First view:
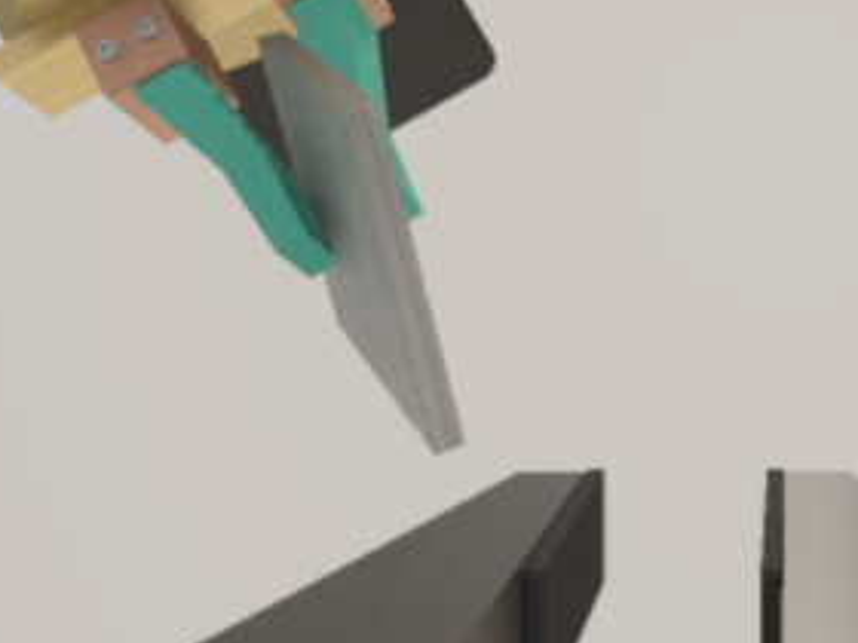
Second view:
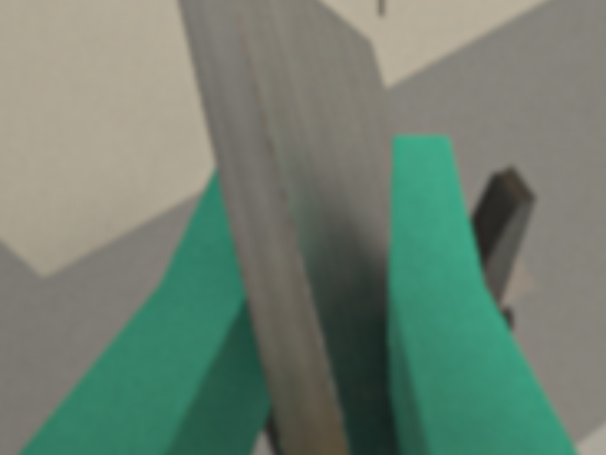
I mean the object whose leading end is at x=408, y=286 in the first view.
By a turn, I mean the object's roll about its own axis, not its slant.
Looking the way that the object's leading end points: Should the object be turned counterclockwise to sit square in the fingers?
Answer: no

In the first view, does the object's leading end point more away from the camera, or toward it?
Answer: toward

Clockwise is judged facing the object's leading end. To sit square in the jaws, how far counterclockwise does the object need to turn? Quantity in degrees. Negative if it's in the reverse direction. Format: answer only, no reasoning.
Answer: 17

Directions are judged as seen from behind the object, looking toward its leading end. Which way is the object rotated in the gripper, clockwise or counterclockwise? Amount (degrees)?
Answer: counterclockwise, 17 degrees

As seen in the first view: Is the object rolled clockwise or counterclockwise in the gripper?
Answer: clockwise
